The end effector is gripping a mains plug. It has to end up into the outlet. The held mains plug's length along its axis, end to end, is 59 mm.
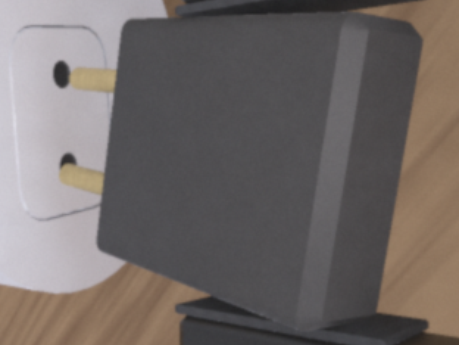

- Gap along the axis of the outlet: 5 mm
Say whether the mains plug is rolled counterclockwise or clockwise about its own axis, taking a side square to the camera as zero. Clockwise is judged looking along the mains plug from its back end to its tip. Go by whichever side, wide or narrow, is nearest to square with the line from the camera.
Counterclockwise
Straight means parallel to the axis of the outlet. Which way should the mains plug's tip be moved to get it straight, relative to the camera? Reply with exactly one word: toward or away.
toward
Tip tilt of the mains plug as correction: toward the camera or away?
As correction, the tip should be tilted 13.1° toward the camera.
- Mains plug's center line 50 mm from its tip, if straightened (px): (349, 113)
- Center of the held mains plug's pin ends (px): (71, 126)
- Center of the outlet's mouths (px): (65, 120)
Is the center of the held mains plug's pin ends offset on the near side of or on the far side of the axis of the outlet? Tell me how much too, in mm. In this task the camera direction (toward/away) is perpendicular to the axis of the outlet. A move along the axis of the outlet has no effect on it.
Near side, 4 mm
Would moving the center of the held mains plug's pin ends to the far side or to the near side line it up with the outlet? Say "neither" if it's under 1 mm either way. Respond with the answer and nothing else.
Far side
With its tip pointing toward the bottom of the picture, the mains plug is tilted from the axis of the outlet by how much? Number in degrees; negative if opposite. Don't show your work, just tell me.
-8.0
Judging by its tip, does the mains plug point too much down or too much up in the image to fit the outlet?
up
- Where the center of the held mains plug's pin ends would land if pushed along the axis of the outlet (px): (52, 127)
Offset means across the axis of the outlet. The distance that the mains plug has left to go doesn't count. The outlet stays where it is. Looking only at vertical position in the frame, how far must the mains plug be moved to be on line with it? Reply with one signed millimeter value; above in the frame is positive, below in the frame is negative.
+1 mm
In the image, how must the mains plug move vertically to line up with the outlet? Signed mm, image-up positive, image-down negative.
+1 mm
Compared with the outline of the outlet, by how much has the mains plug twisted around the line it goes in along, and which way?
Clockwise, 6.4°.
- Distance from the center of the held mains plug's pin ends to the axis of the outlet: 4 mm
